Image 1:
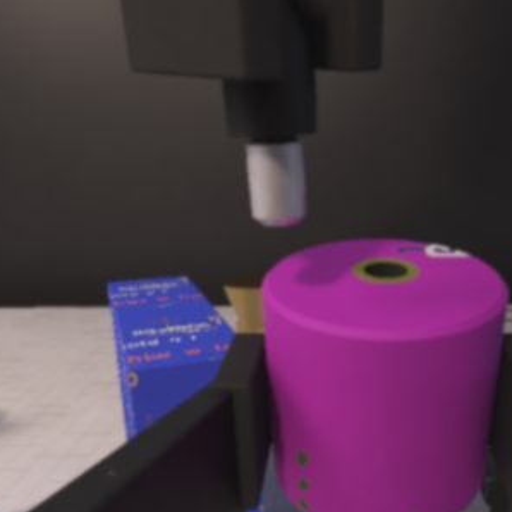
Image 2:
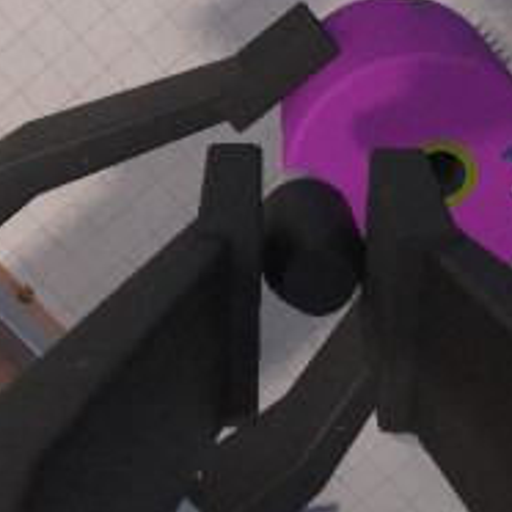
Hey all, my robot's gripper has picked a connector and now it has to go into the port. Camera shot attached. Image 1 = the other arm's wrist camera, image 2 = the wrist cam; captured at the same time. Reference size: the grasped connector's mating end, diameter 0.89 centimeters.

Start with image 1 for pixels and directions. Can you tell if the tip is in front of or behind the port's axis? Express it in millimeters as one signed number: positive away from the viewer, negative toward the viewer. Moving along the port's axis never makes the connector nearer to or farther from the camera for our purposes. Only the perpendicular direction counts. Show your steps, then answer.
Image 1: tip at (280, 221), port at (385, 270)
Image 2: tip at (297, 192), port at (439, 175)
Let g be the gap along the axis, d the offset away from image 1's camera, and s the offset to the right in image 1
s ≈ -19.4 mm
In image 1 it looks 7.5 mm out along the axis: 0.93 g + 0.37 d + 0.03 s = 7.5
In image 2 it looks -21.9 mm across the axis (right is positive): 0.96 d + 0.26 s = -21.9
Solving: g = 15.7 mm, d = -17.6 mm
Answer: -17.6
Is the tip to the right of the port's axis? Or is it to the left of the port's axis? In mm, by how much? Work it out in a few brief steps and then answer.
Tip at (280, 221), port at (385, 270)
Gap along the axis ≈ 15.6 mm
Pushed straight in, it lands at (284, 306)
Its miss has a component of 100.8 px to the left
Scale that way ≈ 5.2 px/mm
Offset = 100.8 / 5.2 = 19.4 mm
Answer: Left, 19.4 mm
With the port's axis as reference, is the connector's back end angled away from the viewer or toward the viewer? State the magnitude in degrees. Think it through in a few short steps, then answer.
If it were straight, the connector would be seen about 73° from end-on
It's seen about 79° from end-on
Its back end leans 79 - 73 = 6° away from the viewer, so its tip points toward the viewer
Answer: Away, 6 degrees
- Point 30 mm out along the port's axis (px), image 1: (390, 116)
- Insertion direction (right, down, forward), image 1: [0.00, 0.90, 0.45]
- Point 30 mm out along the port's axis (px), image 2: (474, 257)
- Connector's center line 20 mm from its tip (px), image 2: (308, 239)
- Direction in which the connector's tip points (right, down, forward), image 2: [0.00, -0.26, 0.97]
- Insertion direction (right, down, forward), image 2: [0.05, -0.34, 0.94]
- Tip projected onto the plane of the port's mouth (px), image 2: (294, 154)
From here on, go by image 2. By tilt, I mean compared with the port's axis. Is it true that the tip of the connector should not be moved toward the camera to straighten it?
No
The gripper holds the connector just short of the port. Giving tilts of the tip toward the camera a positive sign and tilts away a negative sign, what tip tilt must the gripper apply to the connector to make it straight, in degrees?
+4°
